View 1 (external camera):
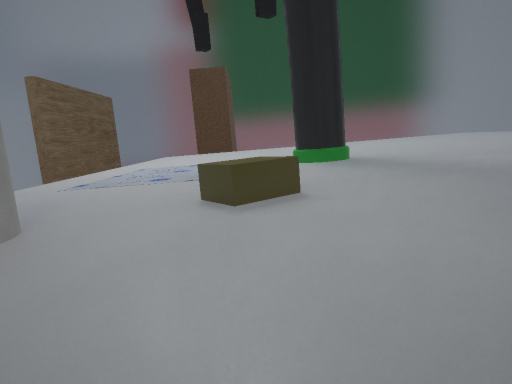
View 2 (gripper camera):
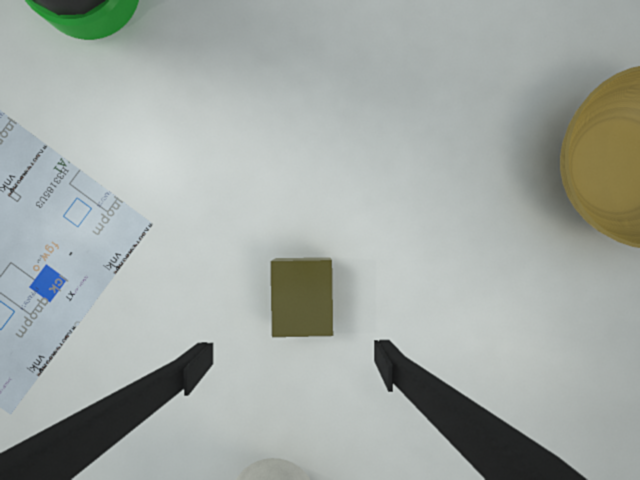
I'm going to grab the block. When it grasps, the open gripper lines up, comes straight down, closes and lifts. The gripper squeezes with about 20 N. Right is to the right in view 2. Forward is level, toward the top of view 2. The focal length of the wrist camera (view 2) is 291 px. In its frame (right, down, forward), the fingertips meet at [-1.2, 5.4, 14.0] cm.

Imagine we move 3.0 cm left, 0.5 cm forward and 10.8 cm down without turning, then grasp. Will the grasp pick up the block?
No.

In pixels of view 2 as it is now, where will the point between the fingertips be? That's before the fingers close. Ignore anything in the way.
[267, 294]
